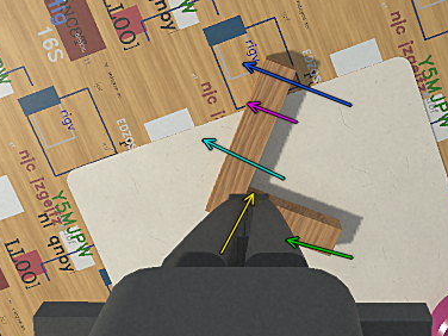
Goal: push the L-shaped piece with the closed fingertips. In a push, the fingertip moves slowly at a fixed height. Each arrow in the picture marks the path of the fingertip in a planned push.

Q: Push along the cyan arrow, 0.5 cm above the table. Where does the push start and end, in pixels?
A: From [283, 178] to [204, 140]

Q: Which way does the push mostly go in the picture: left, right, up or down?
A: left

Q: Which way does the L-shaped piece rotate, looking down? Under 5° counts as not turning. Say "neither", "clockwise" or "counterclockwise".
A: neither
